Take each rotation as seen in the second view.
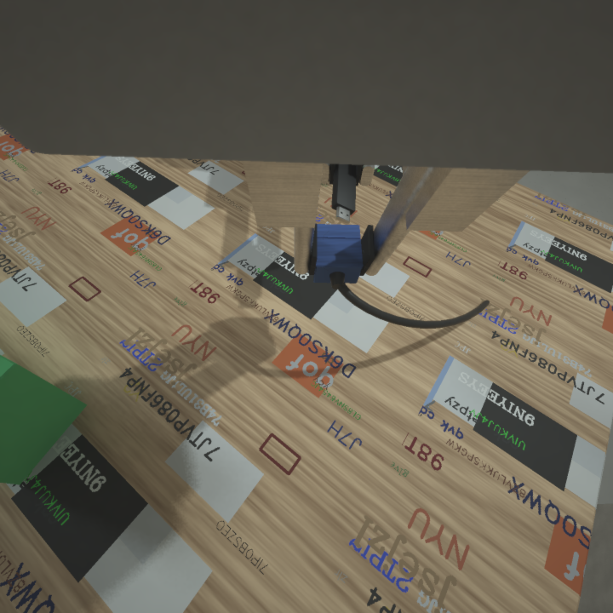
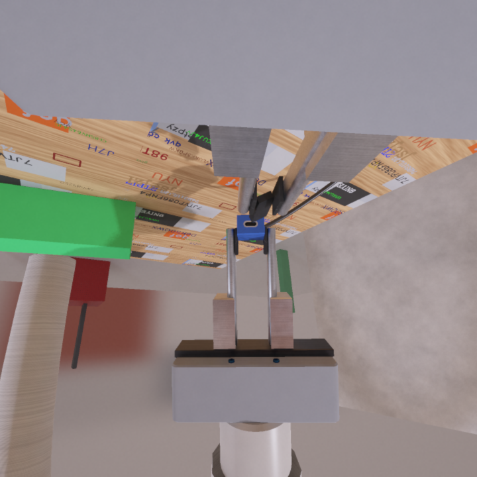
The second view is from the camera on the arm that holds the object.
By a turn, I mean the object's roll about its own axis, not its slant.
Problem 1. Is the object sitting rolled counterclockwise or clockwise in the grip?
counterclockwise

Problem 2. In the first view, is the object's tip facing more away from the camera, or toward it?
toward

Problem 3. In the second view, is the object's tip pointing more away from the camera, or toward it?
away
